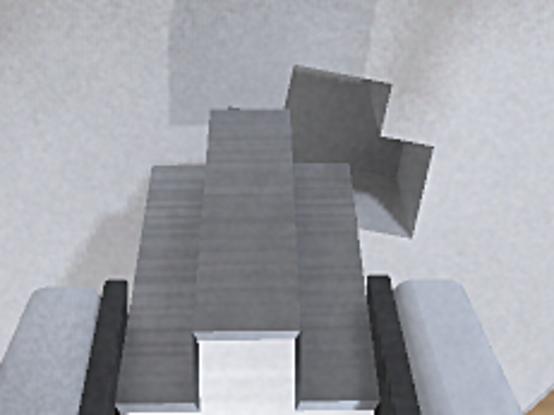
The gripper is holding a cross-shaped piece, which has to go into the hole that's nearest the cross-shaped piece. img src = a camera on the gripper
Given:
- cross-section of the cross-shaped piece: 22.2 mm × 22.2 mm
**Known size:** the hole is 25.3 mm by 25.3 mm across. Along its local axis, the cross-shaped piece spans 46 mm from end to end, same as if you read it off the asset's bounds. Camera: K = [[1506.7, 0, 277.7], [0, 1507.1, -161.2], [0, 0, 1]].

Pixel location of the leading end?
(251, 198)
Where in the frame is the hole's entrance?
(320, 173)
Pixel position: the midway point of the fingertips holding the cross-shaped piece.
(248, 337)
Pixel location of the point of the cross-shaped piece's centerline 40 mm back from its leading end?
(248, 408)
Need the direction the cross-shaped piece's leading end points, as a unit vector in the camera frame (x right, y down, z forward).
[-0.01, -0.23, 0.97]
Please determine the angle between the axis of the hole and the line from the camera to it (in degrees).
22 degrees
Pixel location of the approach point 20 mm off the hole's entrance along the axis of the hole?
(330, 244)
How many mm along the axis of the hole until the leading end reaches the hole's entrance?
9.7 mm
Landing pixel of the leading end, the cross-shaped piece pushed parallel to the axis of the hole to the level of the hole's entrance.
(250, 166)
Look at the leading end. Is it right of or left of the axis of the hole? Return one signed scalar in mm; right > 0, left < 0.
-8.3
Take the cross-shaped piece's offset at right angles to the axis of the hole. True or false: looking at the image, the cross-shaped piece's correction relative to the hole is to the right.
True
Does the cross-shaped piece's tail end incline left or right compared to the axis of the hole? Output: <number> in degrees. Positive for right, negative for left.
-1
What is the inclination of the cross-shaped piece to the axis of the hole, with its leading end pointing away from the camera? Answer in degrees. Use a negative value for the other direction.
-4
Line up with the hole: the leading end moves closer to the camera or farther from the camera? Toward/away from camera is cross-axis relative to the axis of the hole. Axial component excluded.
Farther
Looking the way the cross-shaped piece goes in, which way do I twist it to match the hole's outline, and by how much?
Clockwise, 12°
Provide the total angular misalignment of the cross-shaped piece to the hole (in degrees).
4 degrees
